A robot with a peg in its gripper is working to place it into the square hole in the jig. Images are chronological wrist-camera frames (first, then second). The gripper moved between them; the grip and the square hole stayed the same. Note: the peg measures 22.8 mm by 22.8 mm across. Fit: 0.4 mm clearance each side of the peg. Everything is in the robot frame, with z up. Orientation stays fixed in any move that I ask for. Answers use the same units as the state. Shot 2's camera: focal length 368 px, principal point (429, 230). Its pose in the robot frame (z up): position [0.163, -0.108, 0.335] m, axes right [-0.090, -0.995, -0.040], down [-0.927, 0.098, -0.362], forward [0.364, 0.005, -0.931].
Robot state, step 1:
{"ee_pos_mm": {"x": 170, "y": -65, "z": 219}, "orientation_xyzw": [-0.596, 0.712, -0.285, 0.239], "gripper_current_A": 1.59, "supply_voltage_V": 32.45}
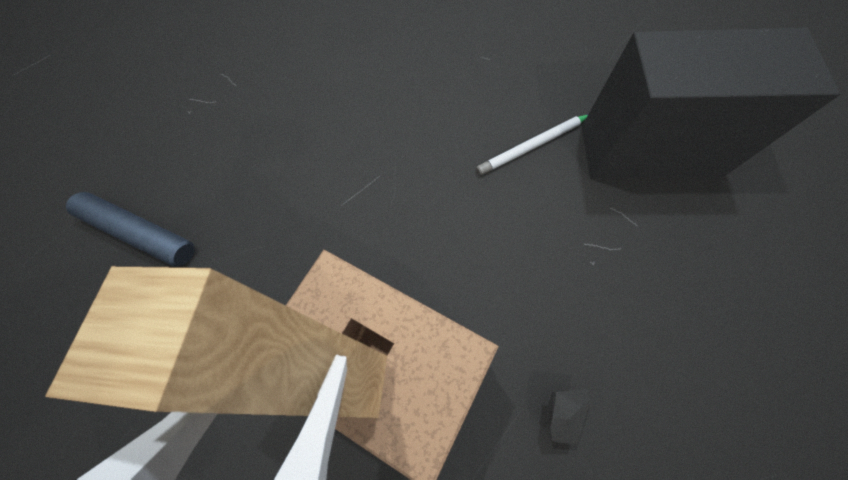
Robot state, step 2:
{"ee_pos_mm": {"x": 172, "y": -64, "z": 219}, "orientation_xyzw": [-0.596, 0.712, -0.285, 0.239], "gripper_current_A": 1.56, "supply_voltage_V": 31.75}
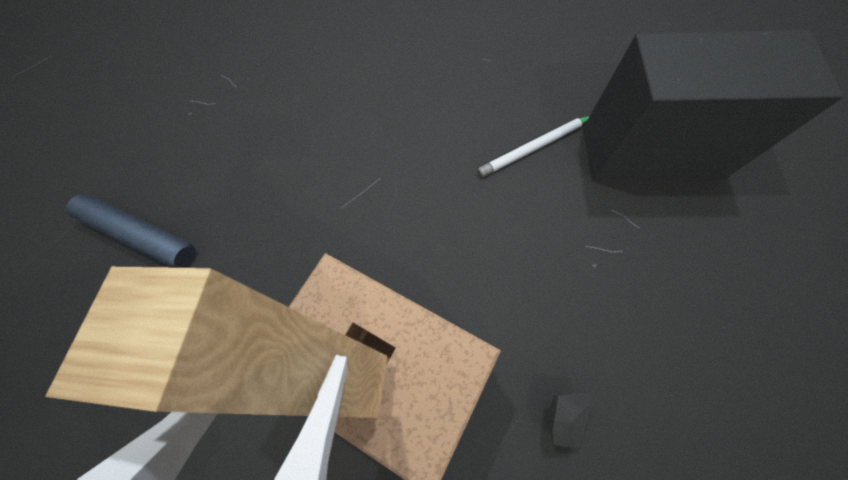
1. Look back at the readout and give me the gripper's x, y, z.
{"x": 172, "y": -64, "z": 219}
